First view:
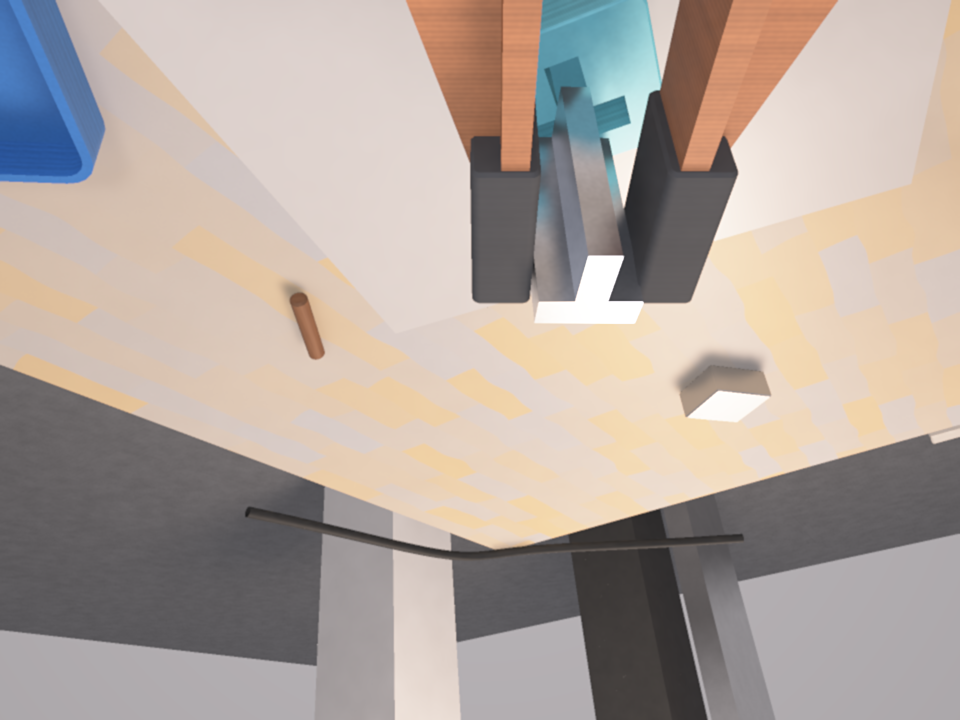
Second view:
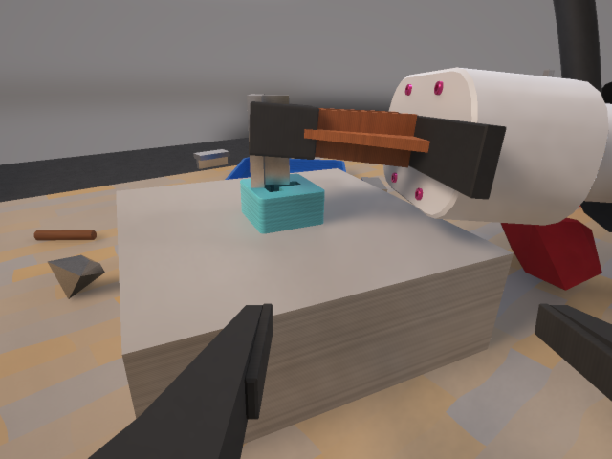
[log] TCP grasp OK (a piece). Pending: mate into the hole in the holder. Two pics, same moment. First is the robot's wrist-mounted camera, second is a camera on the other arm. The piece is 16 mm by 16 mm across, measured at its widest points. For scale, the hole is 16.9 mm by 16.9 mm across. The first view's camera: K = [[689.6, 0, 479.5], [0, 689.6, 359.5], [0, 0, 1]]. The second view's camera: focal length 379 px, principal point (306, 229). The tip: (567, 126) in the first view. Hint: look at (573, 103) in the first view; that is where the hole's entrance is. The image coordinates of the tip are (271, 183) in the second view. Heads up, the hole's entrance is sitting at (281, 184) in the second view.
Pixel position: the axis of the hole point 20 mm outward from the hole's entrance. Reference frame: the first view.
(592, 185)
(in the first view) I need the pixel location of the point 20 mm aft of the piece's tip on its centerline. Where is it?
(581, 209)
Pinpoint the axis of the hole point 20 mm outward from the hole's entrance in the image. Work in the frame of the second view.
(280, 138)
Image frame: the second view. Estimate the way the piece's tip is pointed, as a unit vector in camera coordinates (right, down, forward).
[-0.01, 0.93, 0.37]
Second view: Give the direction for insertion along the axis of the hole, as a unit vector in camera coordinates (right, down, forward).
[-0.02, 0.92, 0.40]
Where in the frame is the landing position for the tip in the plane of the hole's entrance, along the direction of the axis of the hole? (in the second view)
(271, 184)
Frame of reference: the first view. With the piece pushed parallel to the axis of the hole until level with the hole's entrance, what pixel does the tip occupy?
(566, 124)
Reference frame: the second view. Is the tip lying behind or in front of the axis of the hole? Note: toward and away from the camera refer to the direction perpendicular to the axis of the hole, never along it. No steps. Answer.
behind
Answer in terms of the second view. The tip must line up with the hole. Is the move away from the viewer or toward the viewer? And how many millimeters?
1 mm toward
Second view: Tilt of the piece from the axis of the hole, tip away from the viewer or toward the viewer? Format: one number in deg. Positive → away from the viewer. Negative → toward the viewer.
-1.9
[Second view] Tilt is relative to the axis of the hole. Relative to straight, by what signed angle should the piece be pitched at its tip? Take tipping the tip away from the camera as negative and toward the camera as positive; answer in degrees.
-1.9°
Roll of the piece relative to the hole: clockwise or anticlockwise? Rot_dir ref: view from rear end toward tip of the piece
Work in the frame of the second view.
clockwise
